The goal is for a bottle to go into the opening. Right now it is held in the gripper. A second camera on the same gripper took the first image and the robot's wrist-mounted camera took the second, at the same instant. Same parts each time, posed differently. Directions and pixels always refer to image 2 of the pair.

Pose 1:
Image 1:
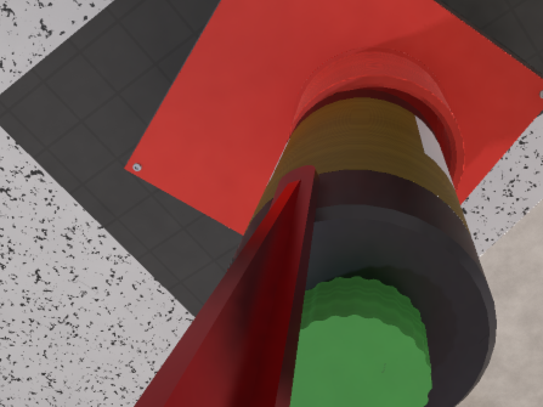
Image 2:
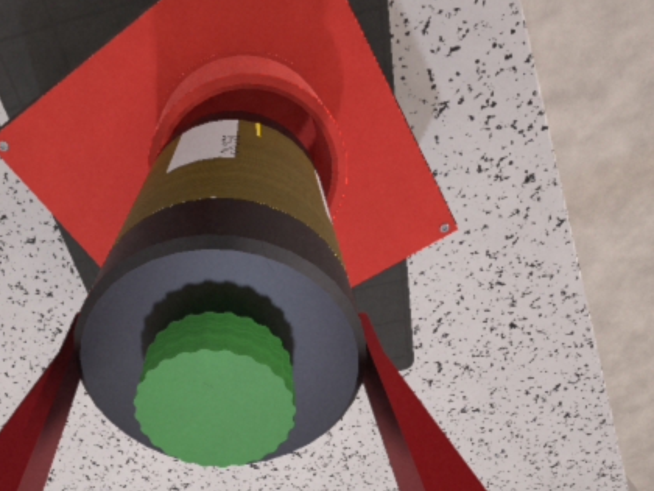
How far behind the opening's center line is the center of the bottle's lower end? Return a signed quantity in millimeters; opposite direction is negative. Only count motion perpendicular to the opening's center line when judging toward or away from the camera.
2.9

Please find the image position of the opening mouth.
(246, 180)

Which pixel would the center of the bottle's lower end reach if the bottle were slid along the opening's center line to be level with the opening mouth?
(233, 189)

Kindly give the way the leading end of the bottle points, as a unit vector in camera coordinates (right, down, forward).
[0.05, -0.54, 0.84]

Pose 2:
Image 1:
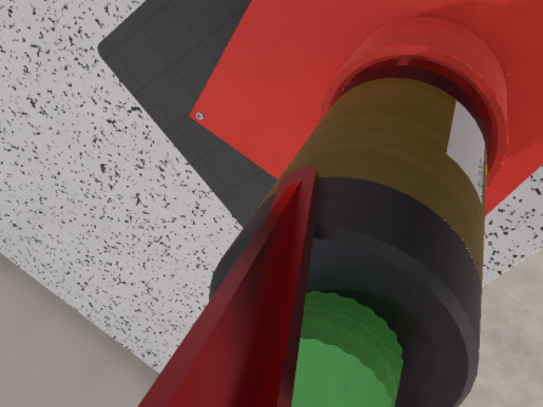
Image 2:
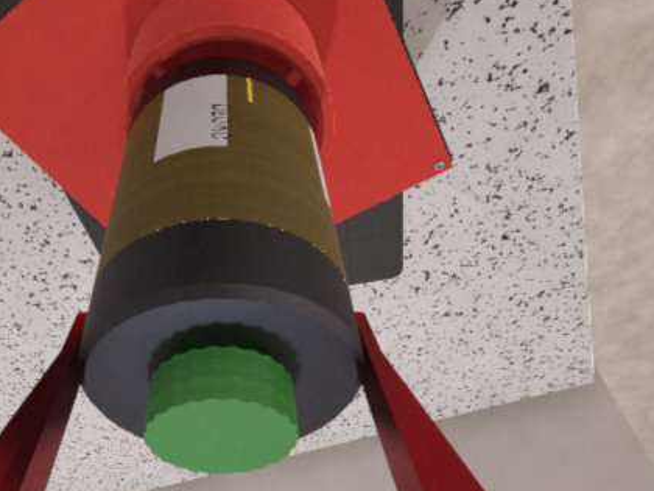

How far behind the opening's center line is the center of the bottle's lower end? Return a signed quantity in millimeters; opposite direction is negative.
0.1

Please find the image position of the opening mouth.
(224, 138)

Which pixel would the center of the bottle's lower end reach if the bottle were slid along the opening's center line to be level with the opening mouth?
(221, 138)

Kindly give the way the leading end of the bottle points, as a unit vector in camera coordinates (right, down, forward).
[0.00, -0.73, 0.68]
